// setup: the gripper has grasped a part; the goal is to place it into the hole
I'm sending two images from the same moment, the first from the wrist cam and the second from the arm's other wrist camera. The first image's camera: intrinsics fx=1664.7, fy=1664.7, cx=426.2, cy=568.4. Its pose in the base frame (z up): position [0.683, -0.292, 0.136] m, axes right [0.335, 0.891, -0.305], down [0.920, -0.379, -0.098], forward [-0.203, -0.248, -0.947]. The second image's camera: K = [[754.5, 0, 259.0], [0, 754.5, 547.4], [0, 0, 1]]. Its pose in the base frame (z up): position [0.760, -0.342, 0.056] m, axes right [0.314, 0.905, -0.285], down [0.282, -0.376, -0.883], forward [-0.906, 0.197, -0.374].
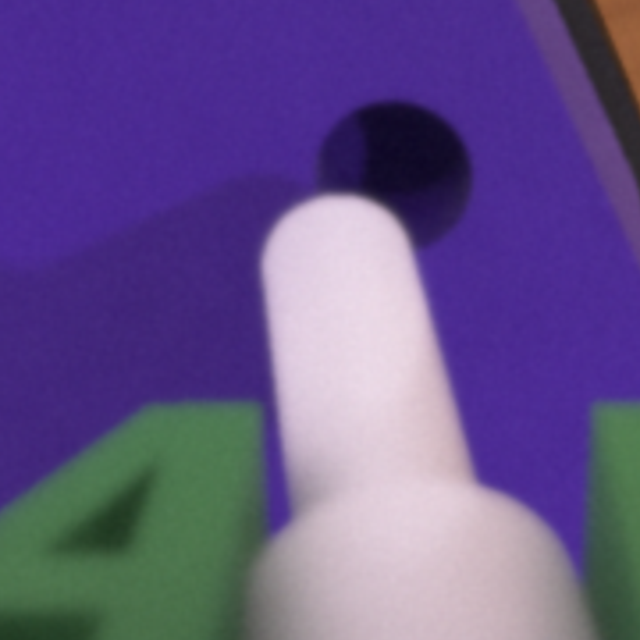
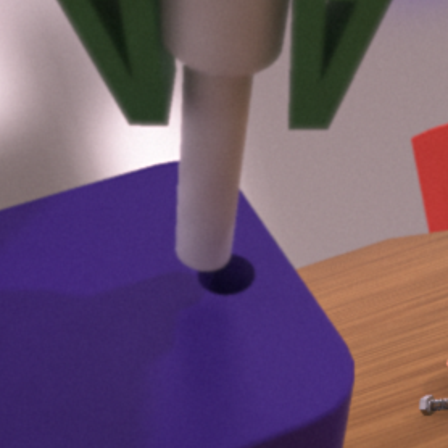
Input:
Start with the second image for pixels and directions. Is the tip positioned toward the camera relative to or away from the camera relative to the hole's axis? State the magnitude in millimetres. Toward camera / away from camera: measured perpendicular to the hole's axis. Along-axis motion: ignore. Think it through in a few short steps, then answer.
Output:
The second image: tip at (203, 249), hole at (226, 274)
The first image: tip at (337, 265), hole at (393, 179)
Let g be the gap along the axis, d the offset away from the second image's camera, and s the offset to the right in the second image
s ≈ -3.1 mm
In the second image it looks 3.4 mm out along the axis: 0.74 g + 0.68 d + 0.01 s = 3.4
In the first image it looks 4.6 mm out along the axis: 0.34 g - 0.93 d - 0.15 s = 4.6
Solving: g = 6.5 mm, d = -2.1 mm
=> toward, 2.1 mm
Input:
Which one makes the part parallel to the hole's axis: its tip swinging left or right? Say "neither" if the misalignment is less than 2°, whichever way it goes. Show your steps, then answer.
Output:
Tip at (203, 249)
30 mm back along its center line: (221, 35)
If it were straight, that would be at (185, 20)
The difference has a component of 35.2 px right
At about 9.43 px/mm, that's 35.2 / 9.43 = 3.7 mm
Its tail end leans asin(3.7 / 30) = 7° that way, so its tip points left
=> right
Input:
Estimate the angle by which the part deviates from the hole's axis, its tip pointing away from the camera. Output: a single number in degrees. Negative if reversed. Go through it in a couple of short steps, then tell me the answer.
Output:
If it were straight, the part would be seen about 49° from end-on
It's seen about 45° from end-on
Its tail end leans 49 - 45 = 4° toward the camera, so its tip points away from the camera
=> 4
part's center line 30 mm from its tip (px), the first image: (407, 619)
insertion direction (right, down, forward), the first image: [0.00, -0.55, 0.84]
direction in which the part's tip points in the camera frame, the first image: [-0.13, -0.60, 0.79]
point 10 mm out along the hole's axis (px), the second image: (223, 217)
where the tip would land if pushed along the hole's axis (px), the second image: (206, 285)
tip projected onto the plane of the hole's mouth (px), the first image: (342, 219)
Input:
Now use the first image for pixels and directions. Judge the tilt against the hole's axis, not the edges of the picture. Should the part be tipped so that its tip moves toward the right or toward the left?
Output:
Its tip should move toward the right.
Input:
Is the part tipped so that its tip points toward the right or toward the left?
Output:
Its tip points toward the left.
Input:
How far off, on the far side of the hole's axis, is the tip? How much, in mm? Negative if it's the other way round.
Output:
2.6
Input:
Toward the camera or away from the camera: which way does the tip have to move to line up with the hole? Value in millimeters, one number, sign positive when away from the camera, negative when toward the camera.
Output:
-2.6
